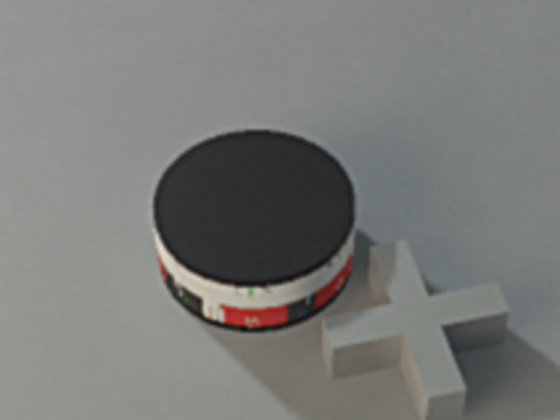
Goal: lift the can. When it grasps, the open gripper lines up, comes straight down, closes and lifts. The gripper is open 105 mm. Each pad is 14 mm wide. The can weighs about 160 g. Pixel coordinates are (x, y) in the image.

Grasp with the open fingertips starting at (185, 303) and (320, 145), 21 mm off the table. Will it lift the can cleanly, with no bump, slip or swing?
Yes.
